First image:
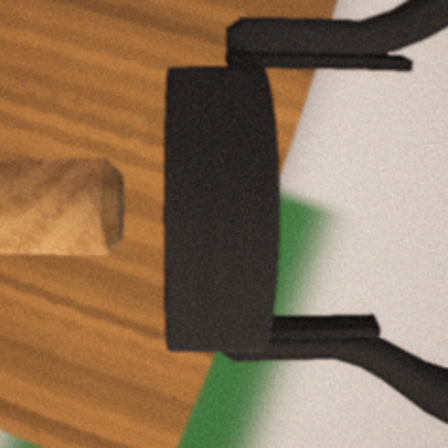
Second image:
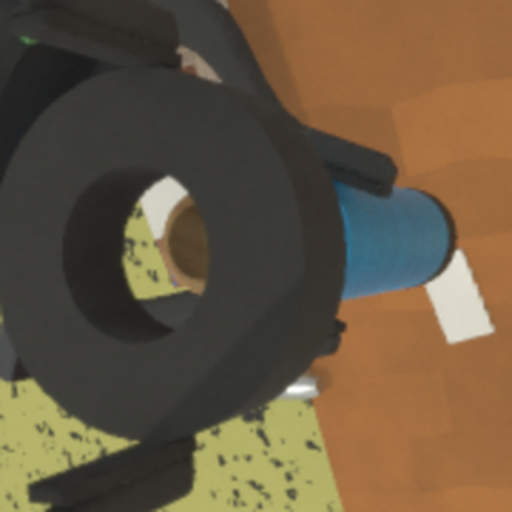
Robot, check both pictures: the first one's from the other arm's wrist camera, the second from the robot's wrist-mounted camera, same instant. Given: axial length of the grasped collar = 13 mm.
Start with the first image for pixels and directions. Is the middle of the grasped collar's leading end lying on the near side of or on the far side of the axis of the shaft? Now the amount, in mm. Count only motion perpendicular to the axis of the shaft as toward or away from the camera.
2 mm to the far side
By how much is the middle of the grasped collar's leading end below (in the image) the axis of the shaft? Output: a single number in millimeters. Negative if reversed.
0
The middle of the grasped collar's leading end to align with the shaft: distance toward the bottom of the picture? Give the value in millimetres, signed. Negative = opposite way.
0
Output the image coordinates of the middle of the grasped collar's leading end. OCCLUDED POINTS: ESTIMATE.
(169, 209)
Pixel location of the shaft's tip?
(121, 206)
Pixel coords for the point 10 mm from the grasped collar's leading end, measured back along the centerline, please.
(242, 209)
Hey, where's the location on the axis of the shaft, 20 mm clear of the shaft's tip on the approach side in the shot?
(270, 206)
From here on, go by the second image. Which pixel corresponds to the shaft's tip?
(200, 242)
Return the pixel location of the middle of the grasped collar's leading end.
(189, 252)
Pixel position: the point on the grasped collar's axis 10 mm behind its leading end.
(144, 254)
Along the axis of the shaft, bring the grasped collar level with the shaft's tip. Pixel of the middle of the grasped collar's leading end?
(214, 251)
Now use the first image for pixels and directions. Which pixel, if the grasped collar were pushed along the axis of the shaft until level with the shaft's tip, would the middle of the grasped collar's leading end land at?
(123, 209)
